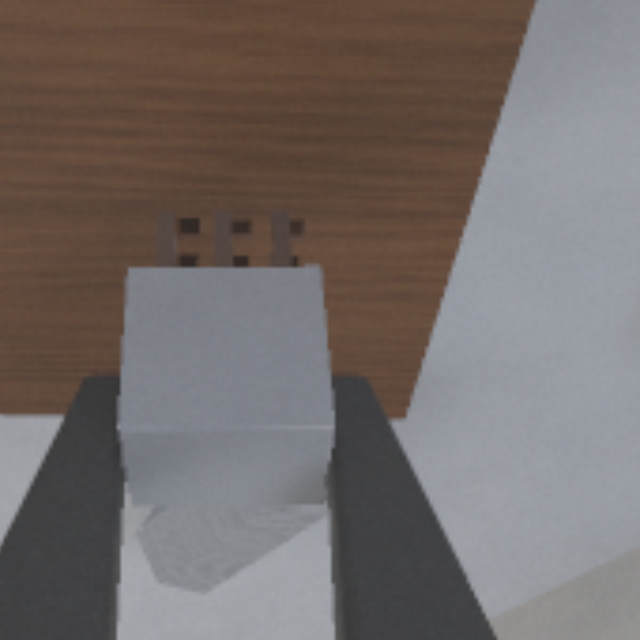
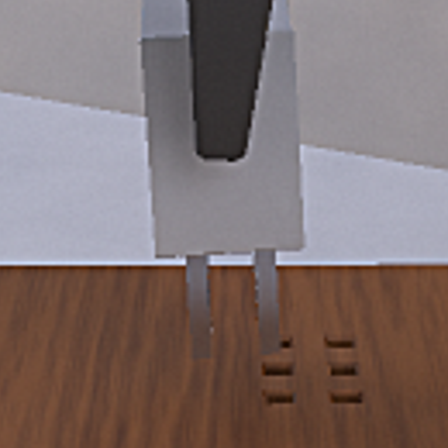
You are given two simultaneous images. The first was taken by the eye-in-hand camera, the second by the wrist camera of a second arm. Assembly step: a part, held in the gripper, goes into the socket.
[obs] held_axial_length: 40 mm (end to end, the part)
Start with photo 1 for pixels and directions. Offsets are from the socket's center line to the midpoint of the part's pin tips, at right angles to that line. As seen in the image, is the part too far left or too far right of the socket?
Too far left

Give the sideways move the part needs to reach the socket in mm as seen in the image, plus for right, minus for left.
+2.5 mm

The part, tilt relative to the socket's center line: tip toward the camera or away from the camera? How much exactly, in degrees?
4° away

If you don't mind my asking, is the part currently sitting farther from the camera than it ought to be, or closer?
closer

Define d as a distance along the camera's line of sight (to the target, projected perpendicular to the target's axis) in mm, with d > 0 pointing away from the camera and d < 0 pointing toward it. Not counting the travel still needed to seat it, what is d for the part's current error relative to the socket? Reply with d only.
-9.5

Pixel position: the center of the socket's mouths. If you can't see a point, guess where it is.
x=240, y=246

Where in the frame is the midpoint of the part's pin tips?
x=223, y=238

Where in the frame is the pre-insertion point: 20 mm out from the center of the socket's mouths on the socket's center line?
x=241, y=349

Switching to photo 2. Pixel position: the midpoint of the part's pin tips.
x=234, y=325

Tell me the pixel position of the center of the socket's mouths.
x=311, y=368

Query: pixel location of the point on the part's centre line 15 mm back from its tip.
x=227, y=209

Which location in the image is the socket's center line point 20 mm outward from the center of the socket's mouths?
x=313, y=216

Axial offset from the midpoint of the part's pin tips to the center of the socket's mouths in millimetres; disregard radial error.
7.0 mm

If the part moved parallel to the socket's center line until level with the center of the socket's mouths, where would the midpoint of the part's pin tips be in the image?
x=234, y=378

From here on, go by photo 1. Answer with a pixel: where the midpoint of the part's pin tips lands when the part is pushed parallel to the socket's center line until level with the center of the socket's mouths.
x=223, y=203
